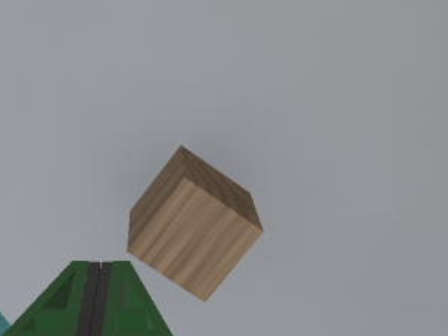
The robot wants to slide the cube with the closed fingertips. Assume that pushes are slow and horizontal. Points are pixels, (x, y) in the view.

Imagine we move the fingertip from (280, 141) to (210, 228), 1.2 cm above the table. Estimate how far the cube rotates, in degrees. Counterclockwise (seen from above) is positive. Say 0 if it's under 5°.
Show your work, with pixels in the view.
In the view, it goes mostly down.
The center of mass is at (192, 220). Projected to the push's height, it's at (191, 215).
The push's line passes right of the center of mass.
Pushing down, right of the center of mass, turns it clockwise.
Answer: -35
